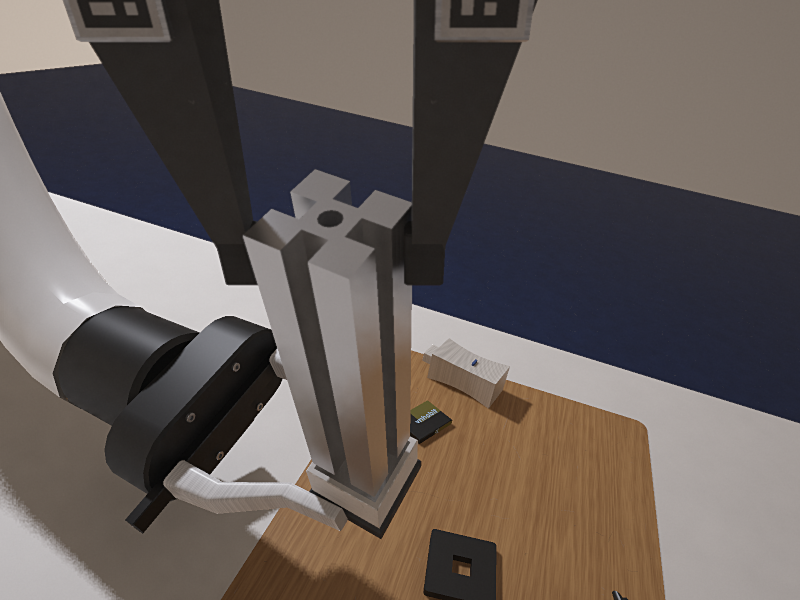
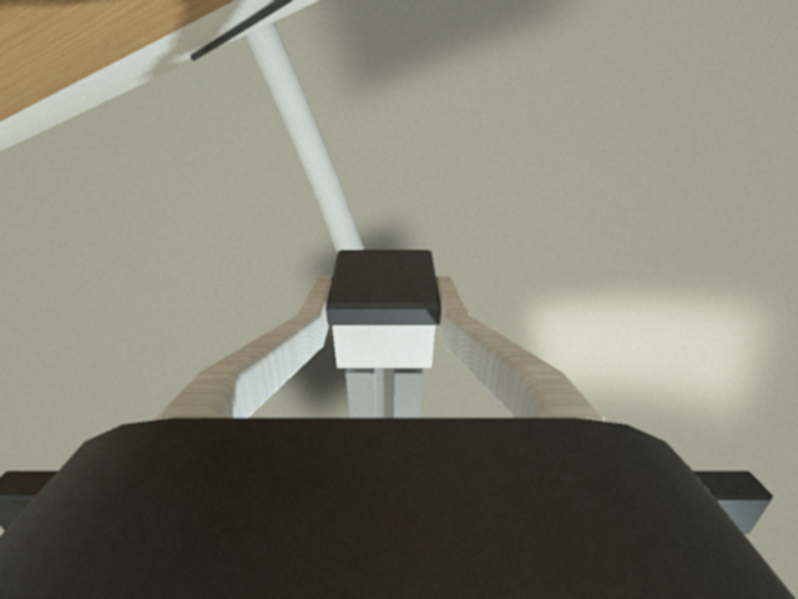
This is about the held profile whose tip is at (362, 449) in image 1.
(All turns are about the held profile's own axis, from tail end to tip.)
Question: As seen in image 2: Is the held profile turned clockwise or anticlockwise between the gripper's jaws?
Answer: Anticlockwise
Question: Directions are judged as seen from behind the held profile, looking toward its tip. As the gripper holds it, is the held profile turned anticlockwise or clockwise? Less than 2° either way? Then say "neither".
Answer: Clockwise
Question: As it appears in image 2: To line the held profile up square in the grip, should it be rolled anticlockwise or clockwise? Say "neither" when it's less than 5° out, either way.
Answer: Clockwise
